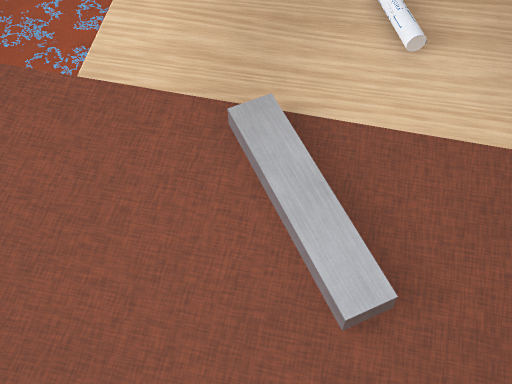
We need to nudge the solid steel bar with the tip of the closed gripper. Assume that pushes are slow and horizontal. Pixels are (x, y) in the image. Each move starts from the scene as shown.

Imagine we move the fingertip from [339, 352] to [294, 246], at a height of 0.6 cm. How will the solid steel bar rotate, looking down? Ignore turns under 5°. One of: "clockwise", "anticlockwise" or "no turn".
no turn

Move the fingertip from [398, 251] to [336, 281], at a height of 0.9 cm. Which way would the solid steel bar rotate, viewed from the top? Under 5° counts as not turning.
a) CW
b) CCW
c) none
a

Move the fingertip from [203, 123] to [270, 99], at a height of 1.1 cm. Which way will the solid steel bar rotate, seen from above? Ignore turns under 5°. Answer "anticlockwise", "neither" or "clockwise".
clockwise
